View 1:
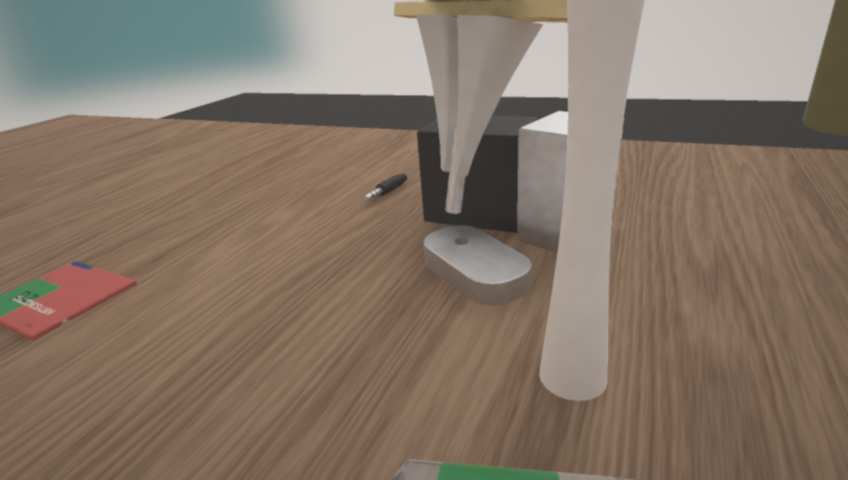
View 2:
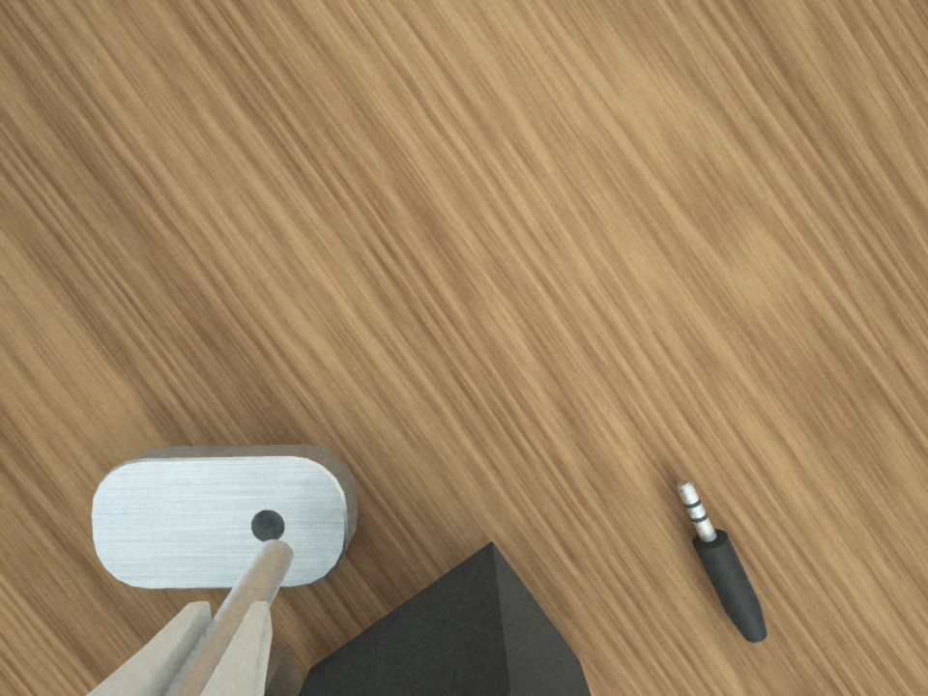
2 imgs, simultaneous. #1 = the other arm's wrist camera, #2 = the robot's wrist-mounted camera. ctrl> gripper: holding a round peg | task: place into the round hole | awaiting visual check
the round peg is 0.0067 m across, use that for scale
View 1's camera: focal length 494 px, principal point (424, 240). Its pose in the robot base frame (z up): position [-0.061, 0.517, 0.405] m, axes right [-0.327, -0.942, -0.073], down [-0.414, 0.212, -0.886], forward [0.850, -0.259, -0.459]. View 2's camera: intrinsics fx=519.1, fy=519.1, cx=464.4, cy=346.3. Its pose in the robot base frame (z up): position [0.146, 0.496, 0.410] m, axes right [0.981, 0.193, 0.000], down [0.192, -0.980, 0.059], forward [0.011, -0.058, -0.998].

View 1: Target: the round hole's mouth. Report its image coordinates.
(461, 241)

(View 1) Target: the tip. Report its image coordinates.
(453, 210)

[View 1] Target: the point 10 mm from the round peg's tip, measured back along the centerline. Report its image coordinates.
(455, 188)

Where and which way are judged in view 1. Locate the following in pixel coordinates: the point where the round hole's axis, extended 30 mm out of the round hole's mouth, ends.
(458, 175)

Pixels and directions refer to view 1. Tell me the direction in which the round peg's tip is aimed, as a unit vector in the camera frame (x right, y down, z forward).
[-0.09, 0.92, 0.38]

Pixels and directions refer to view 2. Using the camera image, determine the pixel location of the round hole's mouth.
(267, 526)

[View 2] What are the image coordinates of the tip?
(275, 555)

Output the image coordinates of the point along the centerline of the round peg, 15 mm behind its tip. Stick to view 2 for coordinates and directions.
(240, 616)

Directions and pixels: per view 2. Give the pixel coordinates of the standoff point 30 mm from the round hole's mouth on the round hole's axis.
(191, 608)

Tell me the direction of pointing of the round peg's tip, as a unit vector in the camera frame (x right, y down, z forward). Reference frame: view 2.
[0.01, -0.24, 0.97]

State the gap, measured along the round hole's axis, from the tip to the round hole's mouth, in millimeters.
12.2

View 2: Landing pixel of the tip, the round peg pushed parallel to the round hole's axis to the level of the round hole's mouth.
(297, 528)

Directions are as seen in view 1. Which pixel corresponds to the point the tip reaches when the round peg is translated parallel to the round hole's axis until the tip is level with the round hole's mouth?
(454, 236)

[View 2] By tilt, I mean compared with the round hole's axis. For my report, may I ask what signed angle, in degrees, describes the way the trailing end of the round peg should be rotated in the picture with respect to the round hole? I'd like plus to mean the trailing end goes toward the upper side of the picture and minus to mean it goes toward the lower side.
+10°

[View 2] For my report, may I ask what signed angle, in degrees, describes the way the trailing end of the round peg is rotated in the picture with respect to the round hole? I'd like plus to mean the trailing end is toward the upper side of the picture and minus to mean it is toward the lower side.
-10°

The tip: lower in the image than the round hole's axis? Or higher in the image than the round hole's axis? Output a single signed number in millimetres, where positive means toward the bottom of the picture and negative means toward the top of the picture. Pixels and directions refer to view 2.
0.4

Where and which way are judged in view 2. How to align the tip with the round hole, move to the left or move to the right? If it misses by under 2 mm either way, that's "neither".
left
